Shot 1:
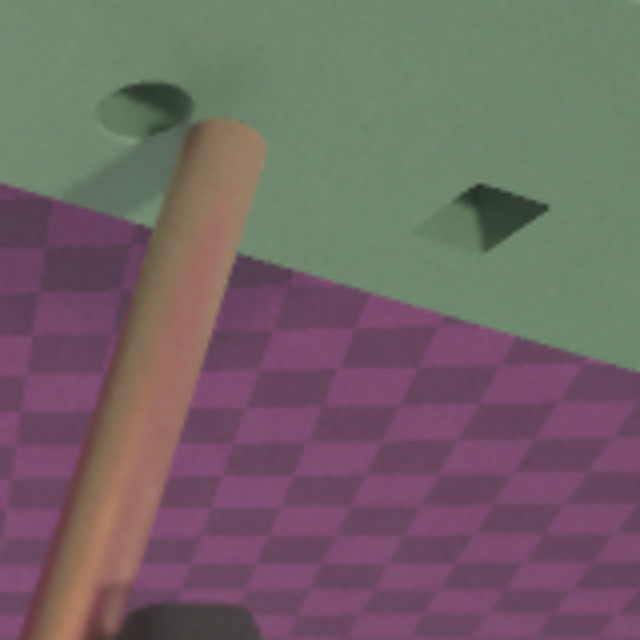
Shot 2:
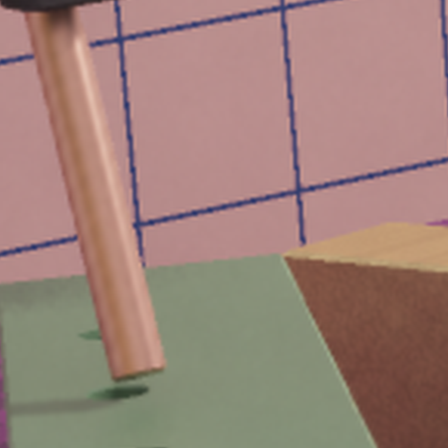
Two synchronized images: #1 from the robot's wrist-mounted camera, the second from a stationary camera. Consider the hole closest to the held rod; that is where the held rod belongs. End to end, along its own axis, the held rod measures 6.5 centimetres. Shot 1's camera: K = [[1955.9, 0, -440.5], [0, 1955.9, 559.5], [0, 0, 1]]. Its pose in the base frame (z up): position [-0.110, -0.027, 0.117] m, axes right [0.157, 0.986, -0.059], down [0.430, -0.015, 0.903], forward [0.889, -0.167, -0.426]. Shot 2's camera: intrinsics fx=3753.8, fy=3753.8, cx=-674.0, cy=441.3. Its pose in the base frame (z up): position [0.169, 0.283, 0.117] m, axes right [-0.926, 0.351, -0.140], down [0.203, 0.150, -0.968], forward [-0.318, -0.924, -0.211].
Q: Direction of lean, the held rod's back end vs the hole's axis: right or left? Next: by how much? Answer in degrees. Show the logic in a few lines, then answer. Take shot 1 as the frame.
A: Tip at (225, 142)
30 mm back along its center line: (93, 556)
If it were straight, that would be at (273, 588)
The difference has a component of 175.0 px left
At about 19.07 px/mm, that's 175.0 / 19.07 = 9.2 mm
Its back end leans asin(9.2 / 30) = 18° that way, so its tip points right
Final answer: 18° left
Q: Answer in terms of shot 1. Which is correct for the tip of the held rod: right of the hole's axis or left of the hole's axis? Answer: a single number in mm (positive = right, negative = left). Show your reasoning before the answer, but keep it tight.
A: Tip at (225, 142), hole at (143, 113)
Gap along the axis ≈ 2.2 mm
Pushed straight in, it lands at (222, 113)
Its miss has a component of 78.9 px right
Scale that way ≈ 17.12 px/mm
Offset = 78.9 / 17.12 = 4.6 mm
Final answer: 4.6
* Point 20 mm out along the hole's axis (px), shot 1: (167, 393)
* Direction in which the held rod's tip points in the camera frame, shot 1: [0.37, -0.84, 0.38]
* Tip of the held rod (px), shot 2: (139, 376)
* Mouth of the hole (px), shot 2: (117, 392)
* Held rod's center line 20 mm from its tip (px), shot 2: (88, 163)
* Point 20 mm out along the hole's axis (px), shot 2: (96, 177)
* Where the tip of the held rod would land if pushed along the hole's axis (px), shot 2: (142, 400)
